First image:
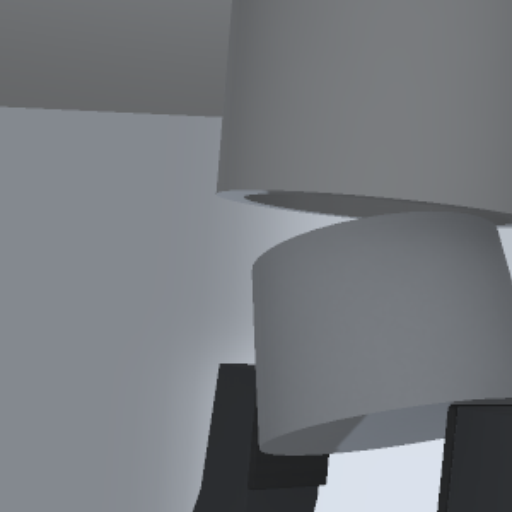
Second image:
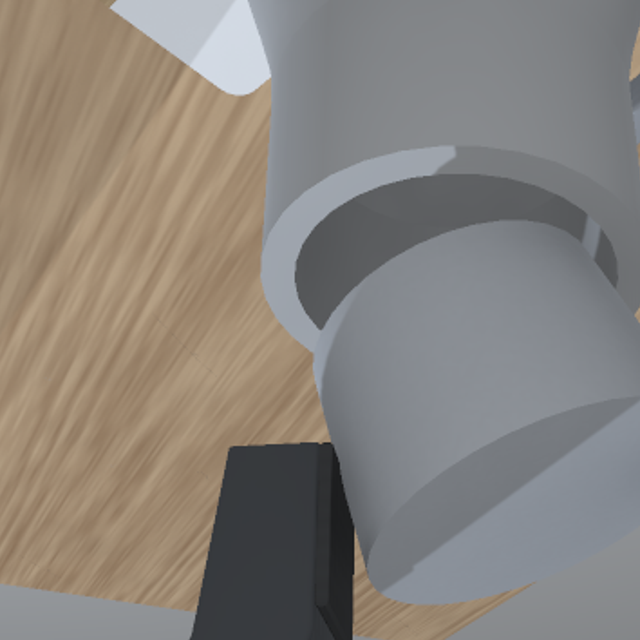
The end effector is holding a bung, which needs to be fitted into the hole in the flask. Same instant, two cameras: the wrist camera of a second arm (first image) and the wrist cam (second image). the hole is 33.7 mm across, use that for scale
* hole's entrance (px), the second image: (457, 288)
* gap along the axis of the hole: 5.5 mm
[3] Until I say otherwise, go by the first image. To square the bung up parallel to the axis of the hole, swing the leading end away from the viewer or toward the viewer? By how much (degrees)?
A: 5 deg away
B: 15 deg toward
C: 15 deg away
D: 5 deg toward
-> B
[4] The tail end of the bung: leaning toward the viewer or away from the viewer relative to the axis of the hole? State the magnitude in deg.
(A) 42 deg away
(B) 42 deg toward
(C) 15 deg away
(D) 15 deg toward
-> D
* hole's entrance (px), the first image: (379, 210)
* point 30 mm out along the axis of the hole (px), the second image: (465, 551)
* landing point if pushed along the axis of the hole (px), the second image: (456, 288)
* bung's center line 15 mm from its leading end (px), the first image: (393, 371)
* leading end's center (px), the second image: (457, 332)
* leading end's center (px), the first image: (374, 254)
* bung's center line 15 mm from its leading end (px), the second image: (513, 450)
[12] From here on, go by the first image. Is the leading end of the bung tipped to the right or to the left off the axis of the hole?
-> left
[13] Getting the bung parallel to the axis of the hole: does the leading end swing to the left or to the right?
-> right
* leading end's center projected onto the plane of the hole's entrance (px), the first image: (379, 210)
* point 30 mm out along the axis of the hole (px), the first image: (356, 449)
